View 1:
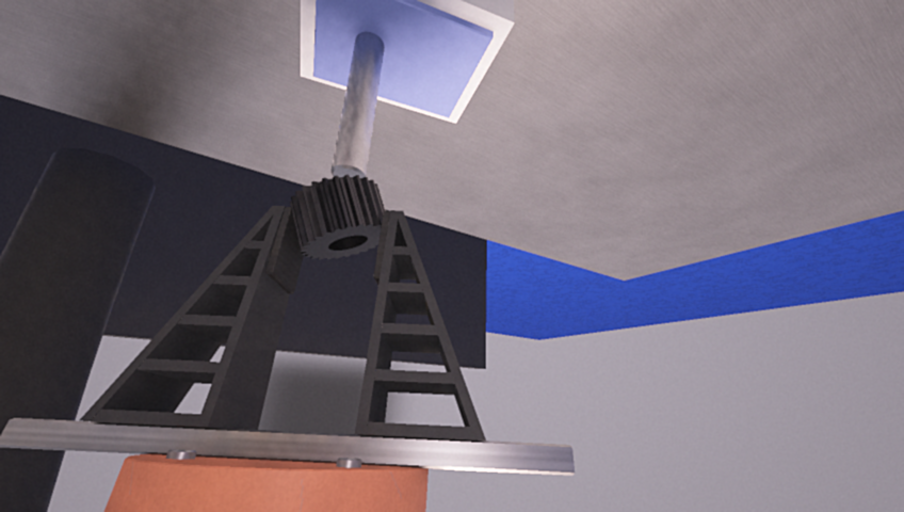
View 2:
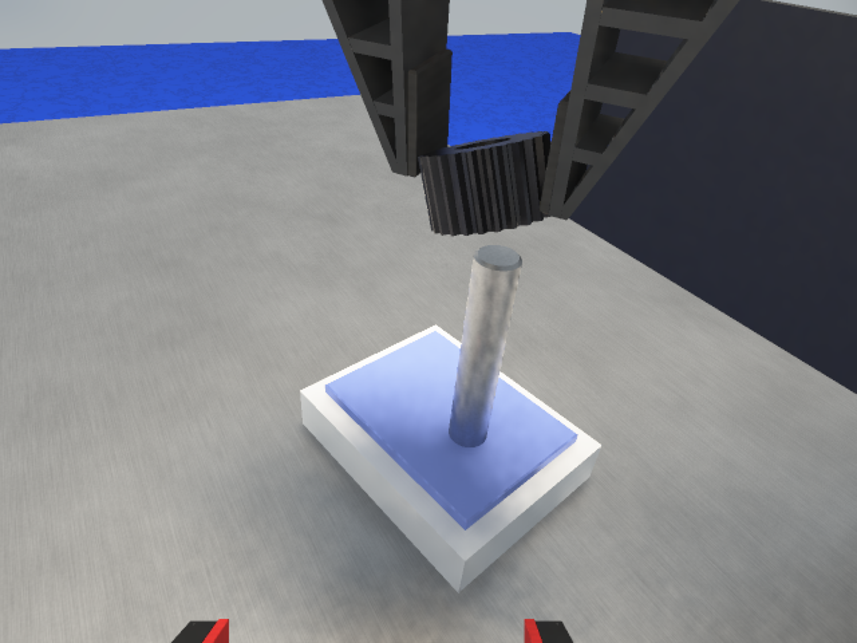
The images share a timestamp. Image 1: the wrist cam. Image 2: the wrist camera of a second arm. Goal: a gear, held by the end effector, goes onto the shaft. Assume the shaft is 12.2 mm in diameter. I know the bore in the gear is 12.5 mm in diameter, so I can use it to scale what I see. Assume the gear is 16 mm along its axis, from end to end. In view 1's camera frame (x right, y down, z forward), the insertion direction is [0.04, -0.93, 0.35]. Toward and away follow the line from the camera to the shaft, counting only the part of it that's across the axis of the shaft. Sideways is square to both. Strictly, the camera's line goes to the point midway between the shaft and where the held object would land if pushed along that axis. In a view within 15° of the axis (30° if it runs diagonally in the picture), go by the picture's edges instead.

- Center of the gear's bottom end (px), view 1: [336, 197]
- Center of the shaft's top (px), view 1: [348, 176]
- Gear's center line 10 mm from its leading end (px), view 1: [343, 225]
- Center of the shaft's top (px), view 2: [498, 255]
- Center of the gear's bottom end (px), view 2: [493, 218]
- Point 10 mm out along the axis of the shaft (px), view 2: [504, 218]
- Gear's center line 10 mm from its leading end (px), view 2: [486, 173]
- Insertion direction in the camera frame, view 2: [-0.08, 0.80, 0.59]
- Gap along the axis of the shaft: 13.2 mm
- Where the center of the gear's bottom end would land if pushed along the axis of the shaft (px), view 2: [485, 269]
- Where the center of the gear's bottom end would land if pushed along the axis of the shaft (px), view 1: [342, 162]

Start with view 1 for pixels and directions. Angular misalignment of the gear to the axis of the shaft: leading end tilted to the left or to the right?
Left

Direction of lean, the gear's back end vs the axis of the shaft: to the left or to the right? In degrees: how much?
22° right

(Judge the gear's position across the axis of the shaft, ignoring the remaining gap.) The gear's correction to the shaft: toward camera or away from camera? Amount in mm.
Away from camera, 7.9 mm.

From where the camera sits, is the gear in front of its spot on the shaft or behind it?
in front
